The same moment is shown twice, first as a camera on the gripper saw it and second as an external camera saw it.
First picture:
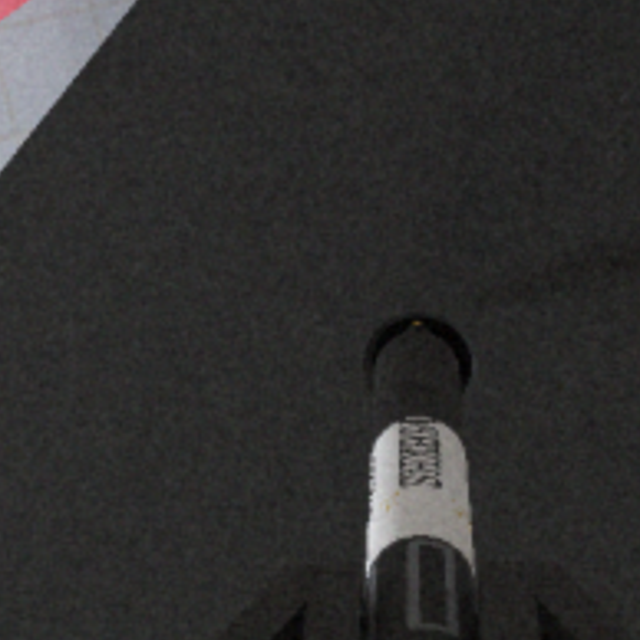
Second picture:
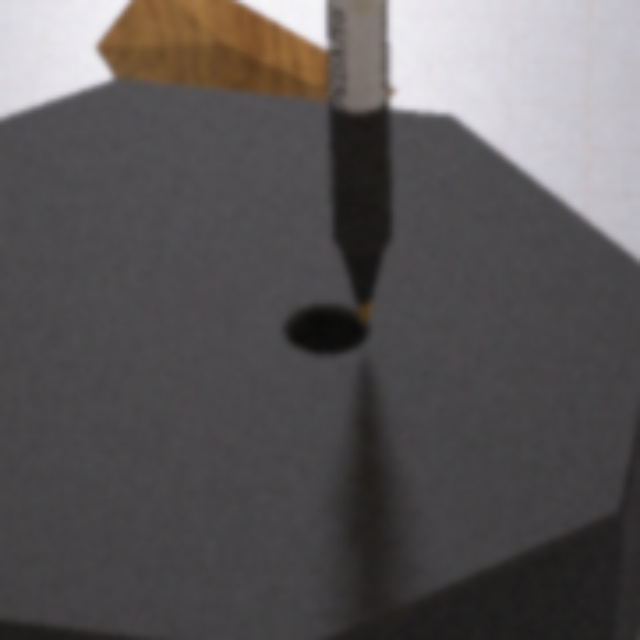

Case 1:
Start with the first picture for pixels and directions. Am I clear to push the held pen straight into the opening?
Not yet. Tilt the held pen's rear end 6° left, pivoting on its leading end. Shift the held pen 2 mm right and 5 mm away from the camera. Then guide it straight in.
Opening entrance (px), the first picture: (420, 366)
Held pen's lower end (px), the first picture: (416, 325)
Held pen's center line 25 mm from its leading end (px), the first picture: (417, 413)
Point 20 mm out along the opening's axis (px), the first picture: (397, 438)
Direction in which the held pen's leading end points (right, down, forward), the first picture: [-0.01, -0.18, 0.98]
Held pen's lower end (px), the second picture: (364, 320)
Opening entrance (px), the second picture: (326, 329)
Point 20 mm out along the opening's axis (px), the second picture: (327, 198)
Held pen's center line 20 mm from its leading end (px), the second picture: (361, 198)
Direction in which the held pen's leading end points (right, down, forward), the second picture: [0.04, 0.67, 0.74]
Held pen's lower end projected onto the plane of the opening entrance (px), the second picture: (364, 335)
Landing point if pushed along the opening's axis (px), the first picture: (418, 317)
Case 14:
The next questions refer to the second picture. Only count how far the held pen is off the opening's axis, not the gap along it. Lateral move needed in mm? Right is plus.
-5 mm
